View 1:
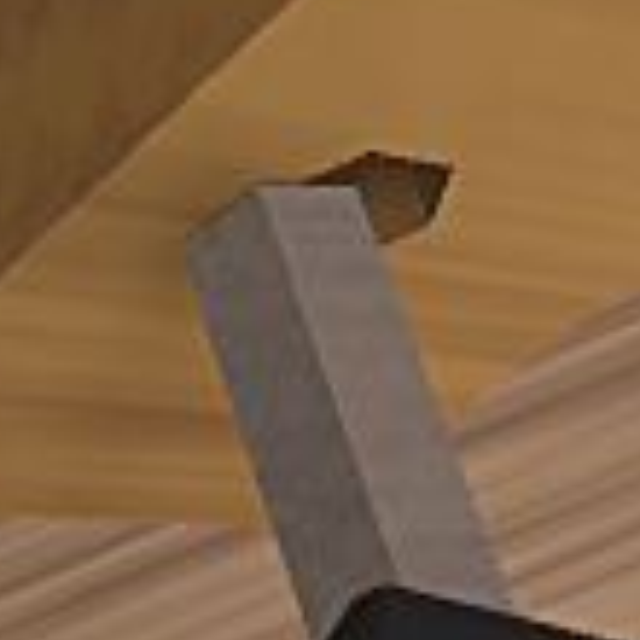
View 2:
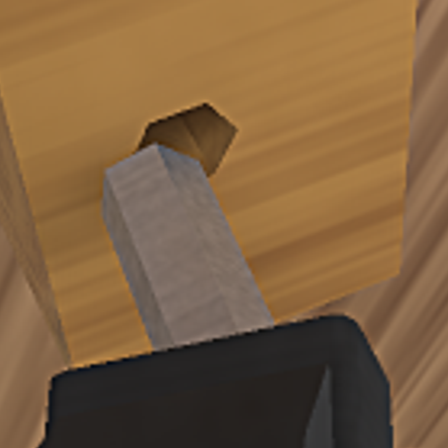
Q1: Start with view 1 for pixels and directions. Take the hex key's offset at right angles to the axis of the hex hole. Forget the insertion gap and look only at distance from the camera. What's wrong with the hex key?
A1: Too close to the camera.

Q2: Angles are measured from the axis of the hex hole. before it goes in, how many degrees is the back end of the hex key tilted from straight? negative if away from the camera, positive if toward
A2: +8°

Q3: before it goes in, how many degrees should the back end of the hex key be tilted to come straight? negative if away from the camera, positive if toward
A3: -8°

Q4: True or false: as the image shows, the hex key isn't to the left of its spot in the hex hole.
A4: False

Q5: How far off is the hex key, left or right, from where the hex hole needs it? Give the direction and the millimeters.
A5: 3 mm left

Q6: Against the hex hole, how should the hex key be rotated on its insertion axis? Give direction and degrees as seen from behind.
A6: Clockwise 16°

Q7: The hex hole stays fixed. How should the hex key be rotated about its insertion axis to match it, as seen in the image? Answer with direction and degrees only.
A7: clockwise 16 degrees

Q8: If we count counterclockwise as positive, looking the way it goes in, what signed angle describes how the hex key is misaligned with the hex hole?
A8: 16°
